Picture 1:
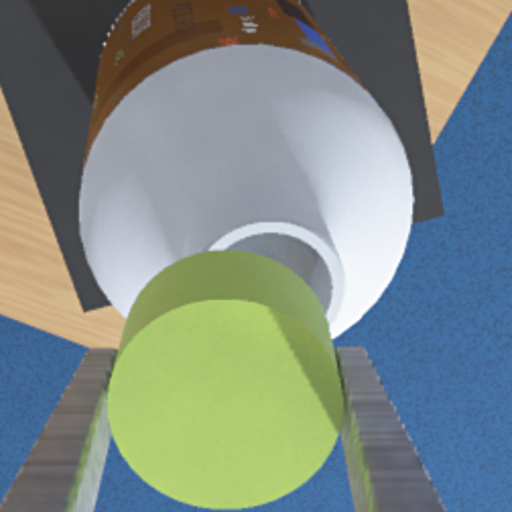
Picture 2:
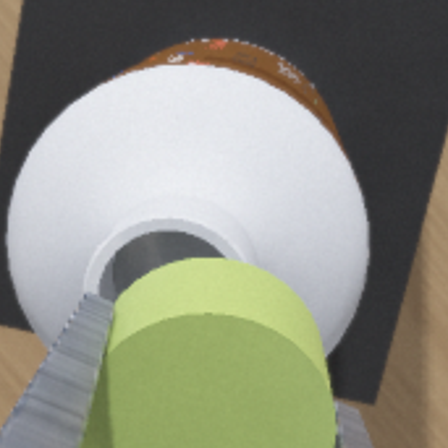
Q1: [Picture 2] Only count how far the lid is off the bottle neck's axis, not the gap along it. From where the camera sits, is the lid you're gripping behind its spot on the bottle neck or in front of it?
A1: Behind
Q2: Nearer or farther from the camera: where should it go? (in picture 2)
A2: nearer
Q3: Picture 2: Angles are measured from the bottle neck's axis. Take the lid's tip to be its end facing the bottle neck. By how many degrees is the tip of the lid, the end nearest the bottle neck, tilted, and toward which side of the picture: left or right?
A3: 4° to the left
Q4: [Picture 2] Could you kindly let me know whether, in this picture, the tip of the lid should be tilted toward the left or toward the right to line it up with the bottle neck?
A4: The tip should be tilted toward the right.
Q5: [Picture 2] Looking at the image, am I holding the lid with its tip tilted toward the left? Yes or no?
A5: Yes
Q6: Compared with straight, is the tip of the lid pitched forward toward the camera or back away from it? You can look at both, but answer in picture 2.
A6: The tip is pitched forward toward the camera.
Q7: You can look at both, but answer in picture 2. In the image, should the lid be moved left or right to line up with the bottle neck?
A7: Left
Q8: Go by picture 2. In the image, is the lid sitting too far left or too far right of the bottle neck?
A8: Right
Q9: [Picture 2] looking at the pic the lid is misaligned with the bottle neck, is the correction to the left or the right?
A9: to the left
